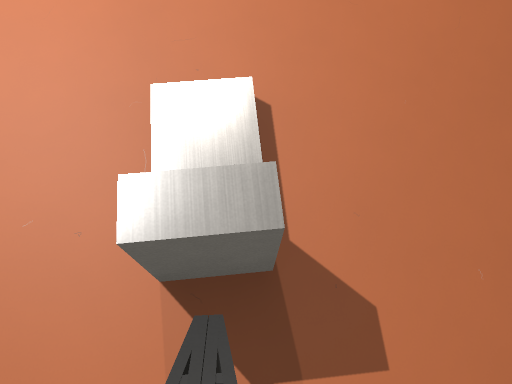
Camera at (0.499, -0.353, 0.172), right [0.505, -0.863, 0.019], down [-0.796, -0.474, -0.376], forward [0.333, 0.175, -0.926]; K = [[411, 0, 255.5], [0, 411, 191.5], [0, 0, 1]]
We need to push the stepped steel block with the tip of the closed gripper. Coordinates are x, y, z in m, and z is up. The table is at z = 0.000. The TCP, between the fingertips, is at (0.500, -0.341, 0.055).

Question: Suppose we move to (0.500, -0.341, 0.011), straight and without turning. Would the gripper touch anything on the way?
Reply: No

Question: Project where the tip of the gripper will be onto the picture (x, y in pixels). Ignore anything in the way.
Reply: (219, 337)

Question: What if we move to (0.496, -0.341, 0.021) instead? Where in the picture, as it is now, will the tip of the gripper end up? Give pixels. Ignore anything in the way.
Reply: (211, 347)

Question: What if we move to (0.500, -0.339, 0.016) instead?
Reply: (214, 334)

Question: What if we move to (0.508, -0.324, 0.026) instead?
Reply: (189, 288)
